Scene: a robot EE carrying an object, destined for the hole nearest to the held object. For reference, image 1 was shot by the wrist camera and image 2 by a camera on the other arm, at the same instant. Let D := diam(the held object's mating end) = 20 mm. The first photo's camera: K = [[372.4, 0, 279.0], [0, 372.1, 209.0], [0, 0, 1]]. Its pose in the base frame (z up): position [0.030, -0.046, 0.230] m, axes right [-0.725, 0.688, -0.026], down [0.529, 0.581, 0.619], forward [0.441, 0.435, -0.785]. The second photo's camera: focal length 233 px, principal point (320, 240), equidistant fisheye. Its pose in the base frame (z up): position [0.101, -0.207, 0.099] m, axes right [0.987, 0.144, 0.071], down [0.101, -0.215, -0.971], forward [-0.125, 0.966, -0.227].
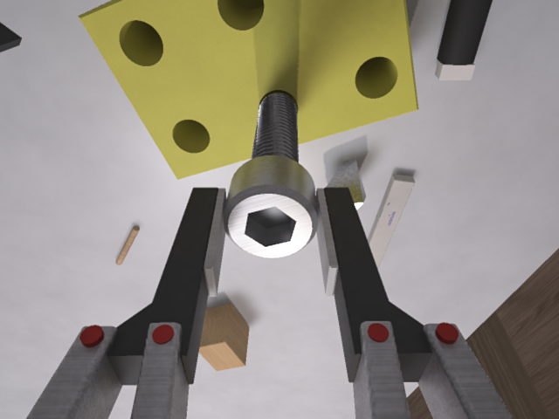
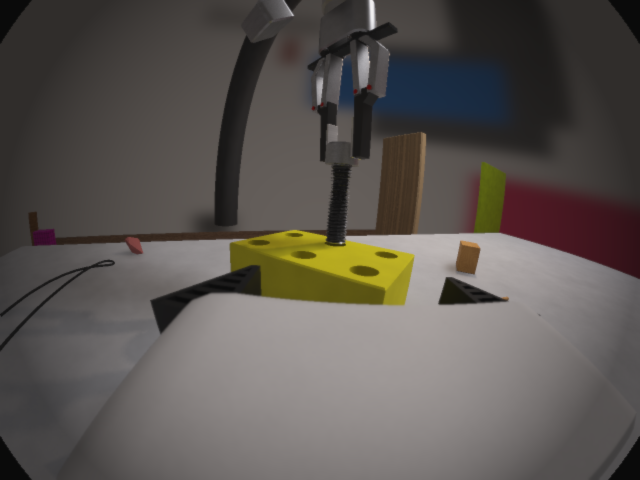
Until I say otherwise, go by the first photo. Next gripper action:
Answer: It's lined up and straight, so push it straight in.
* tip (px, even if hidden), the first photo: (278, 110)
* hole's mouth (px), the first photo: (278, 109)
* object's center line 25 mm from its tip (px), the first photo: (276, 133)
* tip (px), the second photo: (335, 241)
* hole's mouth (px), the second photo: (335, 243)
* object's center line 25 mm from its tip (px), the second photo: (337, 215)
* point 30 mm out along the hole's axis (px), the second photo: (338, 212)
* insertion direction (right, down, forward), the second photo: [-0.07, 0.97, 0.23]
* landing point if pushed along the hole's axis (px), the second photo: (335, 243)
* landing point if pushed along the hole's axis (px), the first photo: (278, 109)
